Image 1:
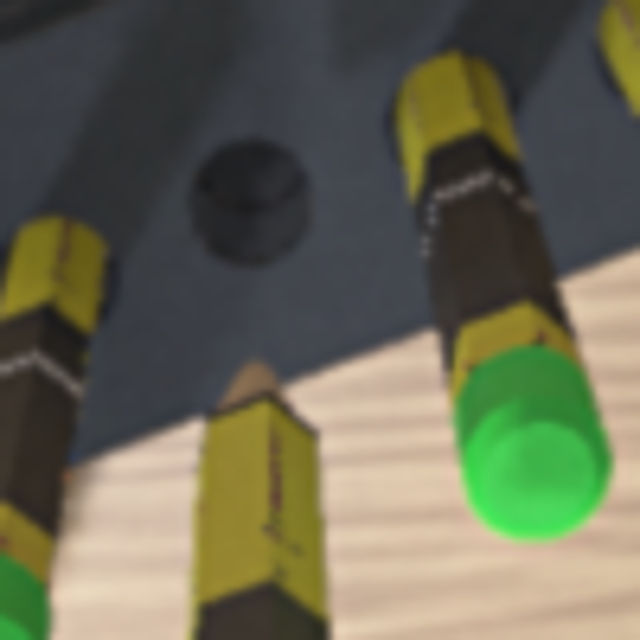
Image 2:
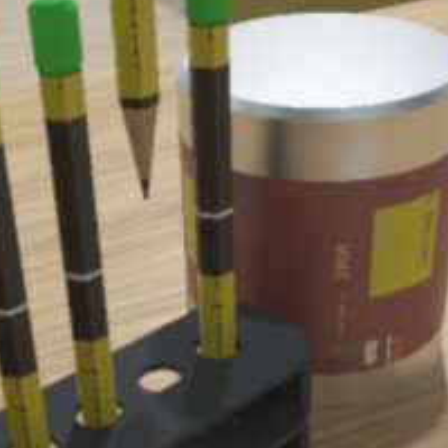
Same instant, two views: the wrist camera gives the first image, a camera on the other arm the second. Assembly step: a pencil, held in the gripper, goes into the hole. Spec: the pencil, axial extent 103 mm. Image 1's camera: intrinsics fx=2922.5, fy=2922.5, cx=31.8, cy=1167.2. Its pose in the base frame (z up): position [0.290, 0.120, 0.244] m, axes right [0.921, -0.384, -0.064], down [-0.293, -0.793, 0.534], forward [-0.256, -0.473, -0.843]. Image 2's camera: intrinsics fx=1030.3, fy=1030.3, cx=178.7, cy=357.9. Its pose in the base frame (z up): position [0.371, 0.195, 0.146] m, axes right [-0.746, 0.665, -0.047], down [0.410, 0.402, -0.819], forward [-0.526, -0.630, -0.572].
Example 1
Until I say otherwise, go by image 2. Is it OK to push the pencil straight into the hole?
Yes. It's lined up and straight, so slide it straight in.
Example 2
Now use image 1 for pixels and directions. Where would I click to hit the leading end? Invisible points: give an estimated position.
[256, 361]
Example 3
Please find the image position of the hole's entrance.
[250, 203]
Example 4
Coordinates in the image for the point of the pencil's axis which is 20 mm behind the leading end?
[256, 470]
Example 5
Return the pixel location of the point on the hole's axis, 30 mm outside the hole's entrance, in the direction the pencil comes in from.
[249, 325]
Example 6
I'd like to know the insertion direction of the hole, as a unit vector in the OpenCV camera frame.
[0.06, -0.53, 0.84]
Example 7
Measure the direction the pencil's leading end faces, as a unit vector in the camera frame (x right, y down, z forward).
[0.06, -0.53, 0.84]
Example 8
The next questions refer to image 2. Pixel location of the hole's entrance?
[160, 376]
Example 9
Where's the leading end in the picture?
[146, 199]
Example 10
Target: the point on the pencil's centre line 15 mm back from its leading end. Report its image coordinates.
[140, 116]
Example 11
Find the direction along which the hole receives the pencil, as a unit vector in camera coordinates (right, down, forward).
[0.05, 0.82, 0.57]
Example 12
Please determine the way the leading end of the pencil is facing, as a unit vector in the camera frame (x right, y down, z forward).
[0.05, 0.82, 0.57]
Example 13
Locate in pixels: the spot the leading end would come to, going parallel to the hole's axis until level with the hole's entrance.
[158, 376]
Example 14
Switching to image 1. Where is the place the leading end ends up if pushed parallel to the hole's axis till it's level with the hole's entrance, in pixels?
[256, 203]
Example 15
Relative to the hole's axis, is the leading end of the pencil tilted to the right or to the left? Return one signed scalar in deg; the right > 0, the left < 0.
0
